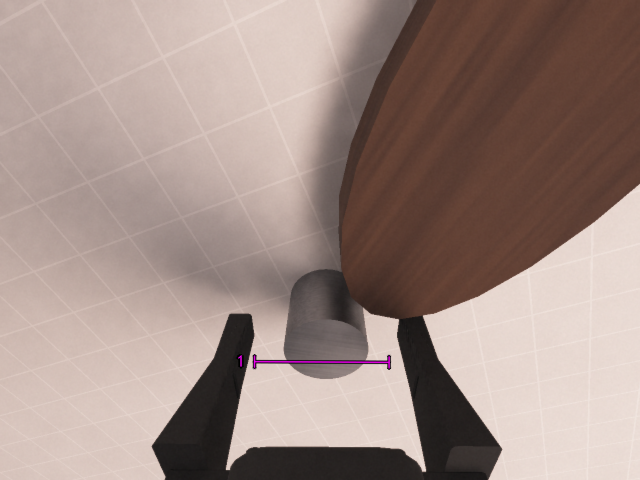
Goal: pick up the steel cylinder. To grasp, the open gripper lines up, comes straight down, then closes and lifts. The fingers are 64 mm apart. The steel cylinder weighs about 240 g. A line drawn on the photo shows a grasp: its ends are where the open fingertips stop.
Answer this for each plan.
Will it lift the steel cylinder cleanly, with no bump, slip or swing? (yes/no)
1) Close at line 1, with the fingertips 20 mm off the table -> no
